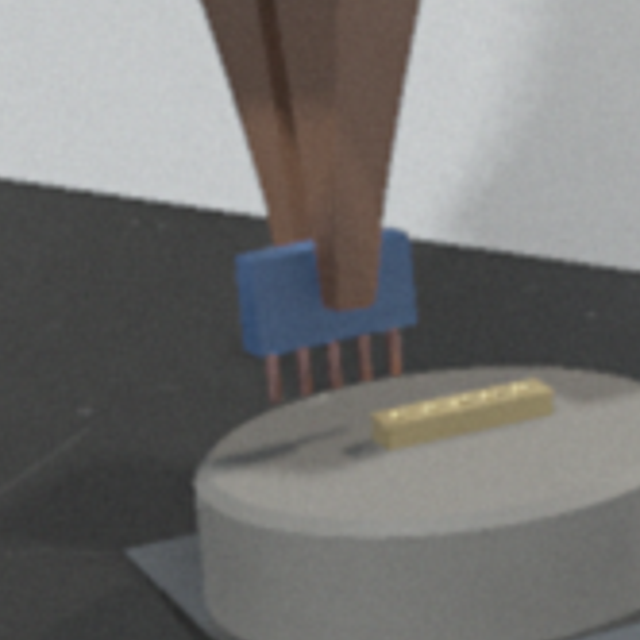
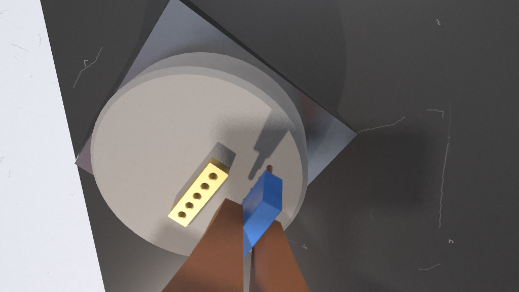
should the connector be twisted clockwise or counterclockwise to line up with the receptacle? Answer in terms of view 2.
clockwise
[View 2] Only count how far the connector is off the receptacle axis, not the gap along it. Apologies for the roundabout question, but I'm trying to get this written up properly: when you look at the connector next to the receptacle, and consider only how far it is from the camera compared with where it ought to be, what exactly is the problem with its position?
It's too close to the camera
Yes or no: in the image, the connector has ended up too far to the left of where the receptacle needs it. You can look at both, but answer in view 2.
No
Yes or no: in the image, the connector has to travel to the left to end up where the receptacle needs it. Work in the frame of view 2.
Yes
